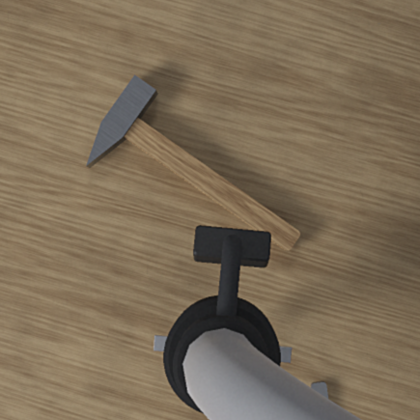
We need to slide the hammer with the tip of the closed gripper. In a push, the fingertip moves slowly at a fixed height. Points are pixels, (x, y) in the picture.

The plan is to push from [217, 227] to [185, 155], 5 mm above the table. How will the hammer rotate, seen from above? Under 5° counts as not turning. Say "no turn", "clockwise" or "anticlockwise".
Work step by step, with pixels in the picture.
In the picture, it goes mostly up.
The center of mass is at [133, 125].
The push's line passes right of the center of mass.
Pushing up, right of the center of mass, turns it counterclockwise.
Answer: anticlockwise
